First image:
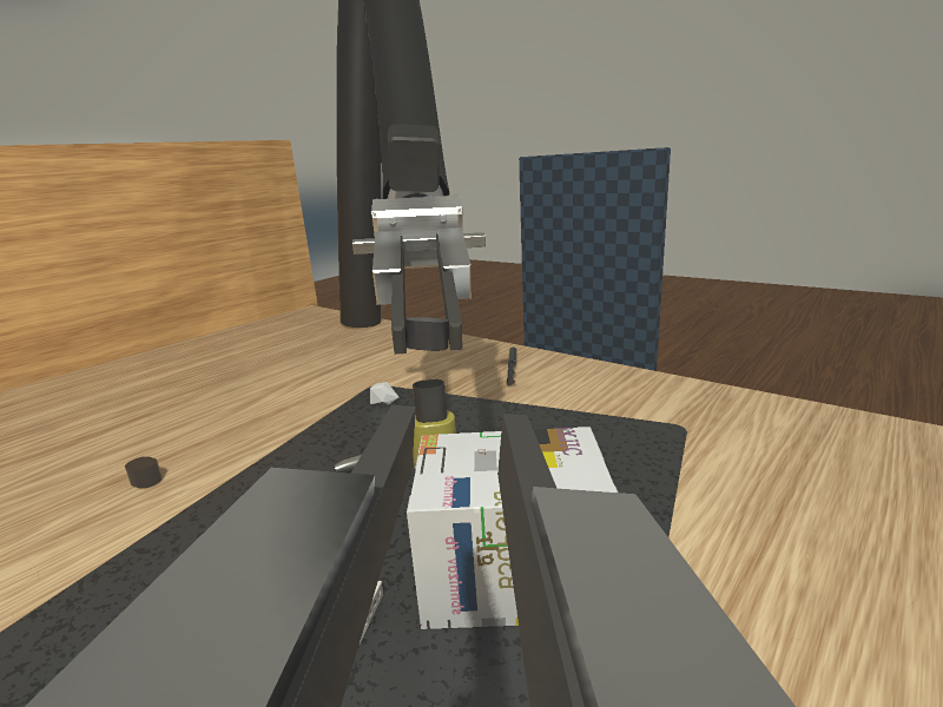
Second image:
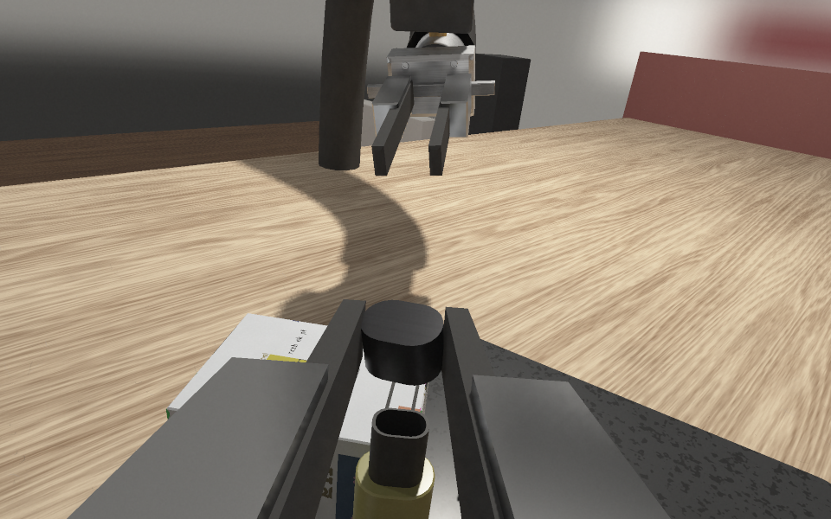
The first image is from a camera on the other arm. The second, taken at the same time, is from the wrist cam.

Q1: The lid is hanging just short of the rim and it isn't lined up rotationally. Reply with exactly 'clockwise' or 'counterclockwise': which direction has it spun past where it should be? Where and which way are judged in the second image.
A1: clockwise

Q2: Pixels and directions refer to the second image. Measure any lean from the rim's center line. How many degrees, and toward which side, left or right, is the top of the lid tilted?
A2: 7 degrees, left

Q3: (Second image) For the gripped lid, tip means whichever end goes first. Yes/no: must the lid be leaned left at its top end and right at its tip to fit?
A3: no

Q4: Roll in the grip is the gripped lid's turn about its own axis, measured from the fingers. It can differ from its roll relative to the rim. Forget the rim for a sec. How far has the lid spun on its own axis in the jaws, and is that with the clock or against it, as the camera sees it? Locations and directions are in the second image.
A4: 16 degrees with the clock

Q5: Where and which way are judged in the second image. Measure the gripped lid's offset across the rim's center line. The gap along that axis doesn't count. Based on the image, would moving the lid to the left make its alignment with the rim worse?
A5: Yes

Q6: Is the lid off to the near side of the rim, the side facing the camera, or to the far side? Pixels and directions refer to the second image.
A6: far

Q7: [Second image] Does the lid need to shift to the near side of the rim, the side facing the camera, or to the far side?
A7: near

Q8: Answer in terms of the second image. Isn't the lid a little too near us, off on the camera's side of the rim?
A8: No

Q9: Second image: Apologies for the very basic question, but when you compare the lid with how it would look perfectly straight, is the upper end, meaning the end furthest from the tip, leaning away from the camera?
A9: No

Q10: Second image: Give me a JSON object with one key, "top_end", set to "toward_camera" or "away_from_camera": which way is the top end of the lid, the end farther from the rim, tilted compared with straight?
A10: {"top_end": "toward_camera"}

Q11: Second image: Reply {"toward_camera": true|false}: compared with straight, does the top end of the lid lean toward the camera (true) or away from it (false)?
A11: {"toward_camera": true}
